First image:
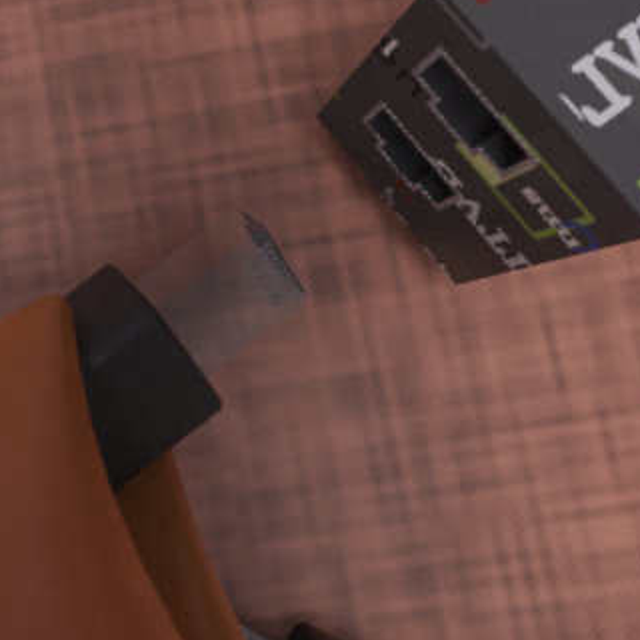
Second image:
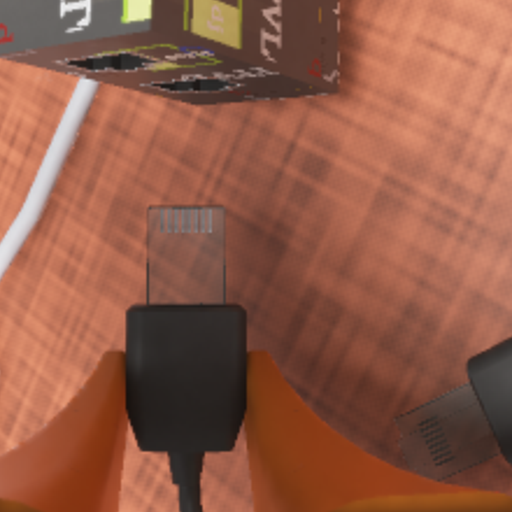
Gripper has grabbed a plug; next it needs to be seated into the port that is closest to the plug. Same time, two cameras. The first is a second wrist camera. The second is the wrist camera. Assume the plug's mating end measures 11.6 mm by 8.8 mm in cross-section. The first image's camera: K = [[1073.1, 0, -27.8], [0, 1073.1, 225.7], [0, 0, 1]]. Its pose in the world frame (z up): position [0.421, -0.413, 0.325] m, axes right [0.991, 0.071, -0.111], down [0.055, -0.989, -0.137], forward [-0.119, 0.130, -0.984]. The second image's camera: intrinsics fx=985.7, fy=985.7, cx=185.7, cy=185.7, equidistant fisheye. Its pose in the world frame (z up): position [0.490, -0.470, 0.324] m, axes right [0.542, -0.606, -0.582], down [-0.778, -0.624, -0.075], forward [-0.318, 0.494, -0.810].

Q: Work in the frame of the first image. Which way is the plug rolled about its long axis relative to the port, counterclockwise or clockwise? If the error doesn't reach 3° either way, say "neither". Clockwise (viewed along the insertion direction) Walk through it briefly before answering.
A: Across its tip, its midline runs from x=249, y=214 to x=294, y=286
Matched to the port, that would run from x=238, y=211 to x=305, y=291
So it's rolled about 36° clockwise
=> clockwise
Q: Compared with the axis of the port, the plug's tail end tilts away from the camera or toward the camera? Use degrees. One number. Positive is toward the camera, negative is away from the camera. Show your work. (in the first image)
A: If it were straight, the plug would be seen about 79° from end-on
It's seen about 79° from end-on
Its tail end leans 79 - 79 = 0°
=> 0
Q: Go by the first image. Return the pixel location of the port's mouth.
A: x=410, y=157
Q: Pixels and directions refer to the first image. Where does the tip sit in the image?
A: x=272, y=251
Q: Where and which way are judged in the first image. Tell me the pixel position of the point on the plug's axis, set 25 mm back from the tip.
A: x=97, y=386
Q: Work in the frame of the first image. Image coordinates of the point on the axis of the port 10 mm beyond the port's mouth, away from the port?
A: x=339, y=209
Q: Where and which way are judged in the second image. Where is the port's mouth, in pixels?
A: x=193, y=84
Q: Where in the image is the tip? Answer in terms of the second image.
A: x=186, y=207
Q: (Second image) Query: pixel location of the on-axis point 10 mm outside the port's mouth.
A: x=192, y=149
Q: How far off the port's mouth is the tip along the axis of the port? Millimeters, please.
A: 18.9 mm
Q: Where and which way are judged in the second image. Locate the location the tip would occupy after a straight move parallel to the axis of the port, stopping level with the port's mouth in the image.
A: x=189, y=85
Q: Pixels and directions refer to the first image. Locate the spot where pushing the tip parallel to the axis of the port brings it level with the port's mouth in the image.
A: x=406, y=151
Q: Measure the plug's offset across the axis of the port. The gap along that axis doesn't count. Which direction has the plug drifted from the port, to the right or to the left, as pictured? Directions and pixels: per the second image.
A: It has drifted to the left.
